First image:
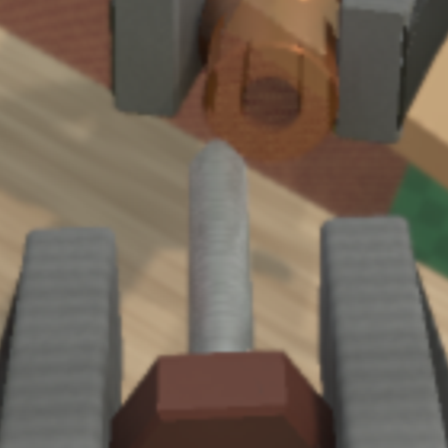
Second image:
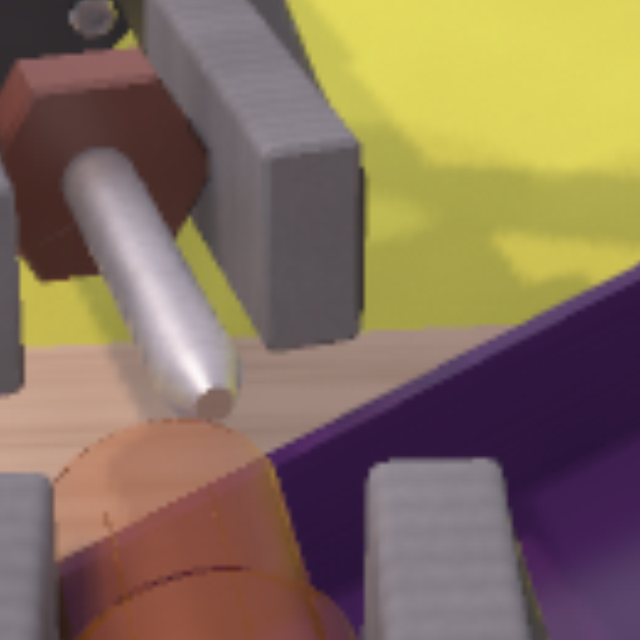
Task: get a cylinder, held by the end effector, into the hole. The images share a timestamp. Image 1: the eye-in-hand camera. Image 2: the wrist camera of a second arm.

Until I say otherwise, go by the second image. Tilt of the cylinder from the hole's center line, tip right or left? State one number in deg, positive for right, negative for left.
6
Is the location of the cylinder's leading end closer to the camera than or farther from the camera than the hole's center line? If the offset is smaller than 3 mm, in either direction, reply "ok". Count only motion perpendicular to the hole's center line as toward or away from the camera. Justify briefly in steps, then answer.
The second image: tip at (214, 404), hole at (160, 508)
The first image: tip at (216, 149), hole at (270, 104)
Let g be the gap along the axis, d the offset away from the second image's camera, and s the offset to the right in the second image
s ≈ 4.7 mm
In the second image it looks 5.2 mm out along the axis: 0.68 g - 0.73 d + 0.02 s = 5.2
In the first image it looks 4.6 mm out along the axis: 0.47 g + 0.87 d - 0.13 s = 4.6
Solving: g = 8.8 mm, d = 1.2 mm
Answer: ok
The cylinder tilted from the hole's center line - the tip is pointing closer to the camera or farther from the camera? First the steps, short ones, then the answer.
Tip at (214, 404)
30 mm back along its center line: (108, 200)
If it were straight, that would be at (138, 139)
The difference has a component of 47.3 px farther from the camera
At about 11.38 px/mm, that's 47.3 / 11.38 = 4.2 mm
Its tail end leans asin(4.2 / 30) = 8° that way, so its tip points closer to the camera
Answer: closer
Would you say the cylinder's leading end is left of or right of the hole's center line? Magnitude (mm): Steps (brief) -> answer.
Tip at (214, 404), hole at (160, 508)
Gap along the axis ≈ 8.8 mm
Pushed straight in, it lands at (242, 500)
Its miss has a component of 81.5 px right
Scale that way ≈ 17.44 px/mm
Offset = 81.5 / 17.44 = 4.7 mm
Answer: right, 4.7 mm
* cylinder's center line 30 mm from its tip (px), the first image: (221, 389)
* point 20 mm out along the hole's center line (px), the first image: (263, 211)
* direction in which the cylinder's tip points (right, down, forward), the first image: [-0.09, -0.53, 0.84]
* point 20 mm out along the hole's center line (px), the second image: (109, 301)
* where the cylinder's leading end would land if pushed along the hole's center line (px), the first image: (222, 106)
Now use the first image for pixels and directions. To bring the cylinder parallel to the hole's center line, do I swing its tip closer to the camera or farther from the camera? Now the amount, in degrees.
farther, 9°
